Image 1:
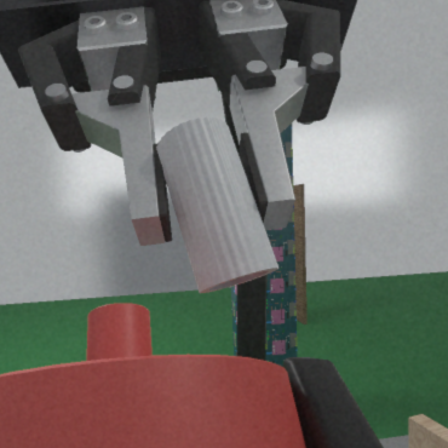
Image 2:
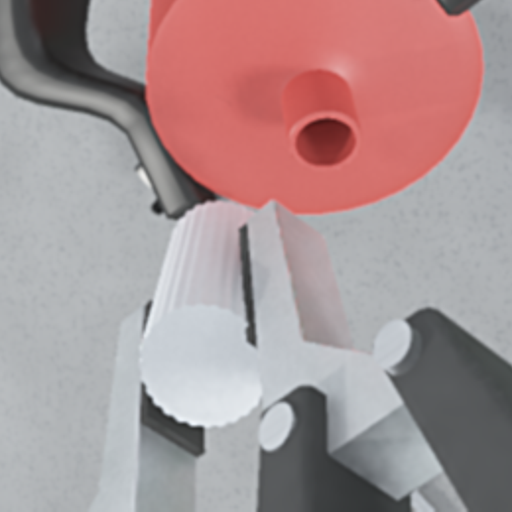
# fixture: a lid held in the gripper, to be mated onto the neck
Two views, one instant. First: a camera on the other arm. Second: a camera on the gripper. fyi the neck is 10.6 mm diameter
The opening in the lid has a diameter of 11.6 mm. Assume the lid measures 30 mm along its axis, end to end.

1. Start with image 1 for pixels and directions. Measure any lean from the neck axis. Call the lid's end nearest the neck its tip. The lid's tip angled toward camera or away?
away
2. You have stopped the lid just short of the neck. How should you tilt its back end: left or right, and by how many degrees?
Right, 9.7°
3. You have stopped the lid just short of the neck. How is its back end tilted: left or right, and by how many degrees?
Left, 9.7°
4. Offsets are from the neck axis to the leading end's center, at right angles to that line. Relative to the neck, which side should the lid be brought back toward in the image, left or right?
Left
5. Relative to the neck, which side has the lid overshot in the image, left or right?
Right
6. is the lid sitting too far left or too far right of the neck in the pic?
too far right
